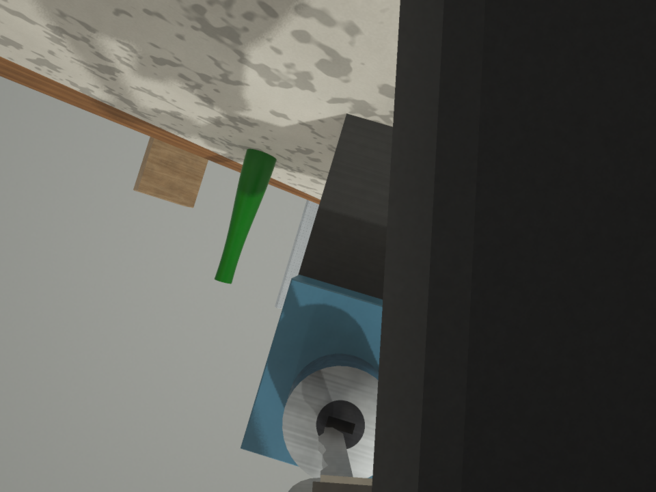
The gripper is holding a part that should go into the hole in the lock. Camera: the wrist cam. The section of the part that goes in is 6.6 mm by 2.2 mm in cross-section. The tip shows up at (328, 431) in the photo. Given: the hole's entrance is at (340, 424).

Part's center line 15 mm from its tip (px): (333, 466)
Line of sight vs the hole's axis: 24°
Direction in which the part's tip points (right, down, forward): [-0.07, 0.02, 1.00]
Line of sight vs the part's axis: 26°
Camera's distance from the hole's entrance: 10.4 cm
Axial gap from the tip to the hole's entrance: 1.6 mm
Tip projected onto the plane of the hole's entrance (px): (328, 428)
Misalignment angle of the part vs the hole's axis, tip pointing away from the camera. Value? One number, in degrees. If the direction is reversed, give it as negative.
-1
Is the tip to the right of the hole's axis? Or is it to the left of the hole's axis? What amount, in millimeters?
Left, 3.1 mm
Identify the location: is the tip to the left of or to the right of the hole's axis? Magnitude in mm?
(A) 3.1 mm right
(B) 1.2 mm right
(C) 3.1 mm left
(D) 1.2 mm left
C
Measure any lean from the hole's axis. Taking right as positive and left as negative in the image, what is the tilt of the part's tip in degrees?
-5°
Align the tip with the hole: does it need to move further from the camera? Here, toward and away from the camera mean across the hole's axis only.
No
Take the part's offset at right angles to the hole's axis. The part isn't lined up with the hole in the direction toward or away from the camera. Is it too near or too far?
Too far
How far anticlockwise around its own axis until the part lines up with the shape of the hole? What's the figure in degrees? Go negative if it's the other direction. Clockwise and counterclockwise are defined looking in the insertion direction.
-13
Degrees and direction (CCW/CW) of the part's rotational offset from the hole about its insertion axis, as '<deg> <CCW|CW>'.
13 CCW
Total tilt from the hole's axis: 5°
